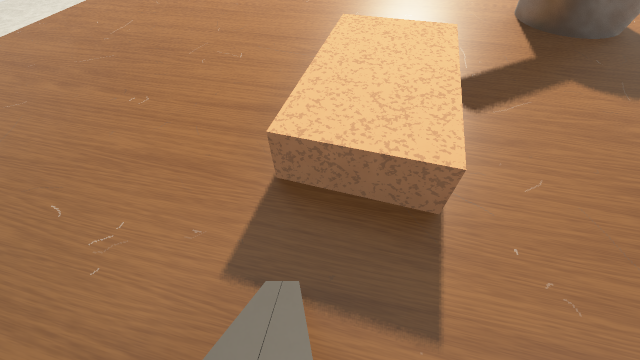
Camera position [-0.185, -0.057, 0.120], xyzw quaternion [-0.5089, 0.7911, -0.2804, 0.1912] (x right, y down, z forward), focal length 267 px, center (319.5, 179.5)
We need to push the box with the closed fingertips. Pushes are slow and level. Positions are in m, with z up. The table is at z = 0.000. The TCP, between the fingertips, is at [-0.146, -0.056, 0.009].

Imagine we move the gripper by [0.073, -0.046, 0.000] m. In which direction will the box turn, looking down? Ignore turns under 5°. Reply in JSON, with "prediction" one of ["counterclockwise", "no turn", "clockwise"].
{"prediction": "clockwise"}

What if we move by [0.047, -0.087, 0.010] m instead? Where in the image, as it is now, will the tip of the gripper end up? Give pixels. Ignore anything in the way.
[400, 138]
